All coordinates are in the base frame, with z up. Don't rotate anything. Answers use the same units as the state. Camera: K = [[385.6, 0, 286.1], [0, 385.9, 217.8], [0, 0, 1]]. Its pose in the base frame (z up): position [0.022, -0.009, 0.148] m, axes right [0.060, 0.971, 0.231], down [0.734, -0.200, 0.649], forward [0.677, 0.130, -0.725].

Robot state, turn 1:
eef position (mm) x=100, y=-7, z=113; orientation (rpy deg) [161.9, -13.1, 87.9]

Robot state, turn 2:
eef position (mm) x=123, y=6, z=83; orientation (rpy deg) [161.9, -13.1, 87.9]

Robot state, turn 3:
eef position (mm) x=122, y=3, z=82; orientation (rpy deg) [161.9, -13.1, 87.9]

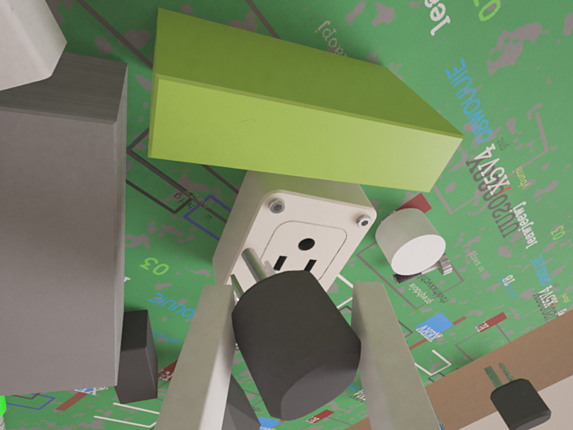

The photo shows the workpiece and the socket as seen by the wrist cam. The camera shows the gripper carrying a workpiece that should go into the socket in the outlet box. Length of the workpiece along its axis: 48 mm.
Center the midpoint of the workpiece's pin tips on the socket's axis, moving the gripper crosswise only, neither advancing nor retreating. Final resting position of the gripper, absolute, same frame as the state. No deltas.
x=130, y=22, z=82
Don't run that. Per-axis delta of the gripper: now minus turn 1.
x=22, y=10, z=-31
